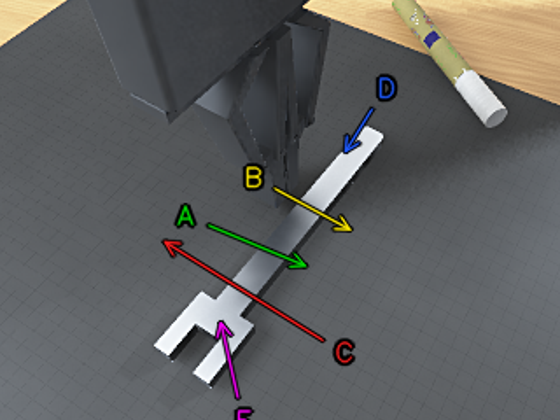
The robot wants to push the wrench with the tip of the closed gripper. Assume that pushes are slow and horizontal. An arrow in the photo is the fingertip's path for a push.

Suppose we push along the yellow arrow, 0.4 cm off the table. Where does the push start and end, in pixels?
From (274, 188) to (349, 229)

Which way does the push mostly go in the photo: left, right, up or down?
right

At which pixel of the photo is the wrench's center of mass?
(282, 245)

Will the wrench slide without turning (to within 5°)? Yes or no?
No
